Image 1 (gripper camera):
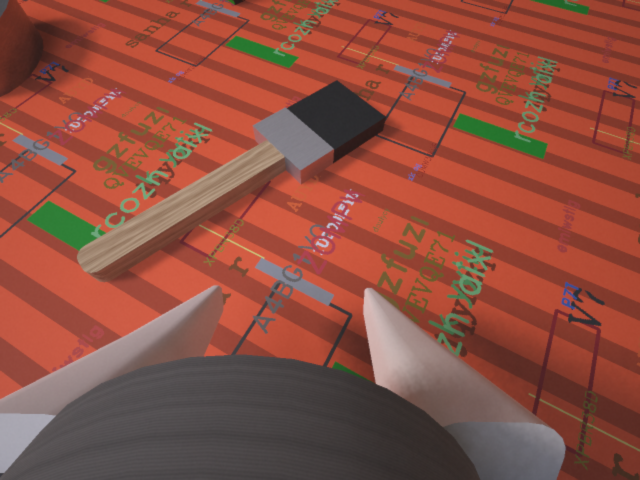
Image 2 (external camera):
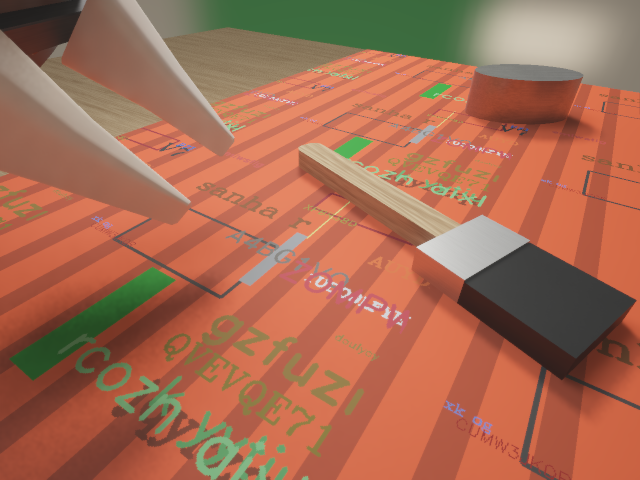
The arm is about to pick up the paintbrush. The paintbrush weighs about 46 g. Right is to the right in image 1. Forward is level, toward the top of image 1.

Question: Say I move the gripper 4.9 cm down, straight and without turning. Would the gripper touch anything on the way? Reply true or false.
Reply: true
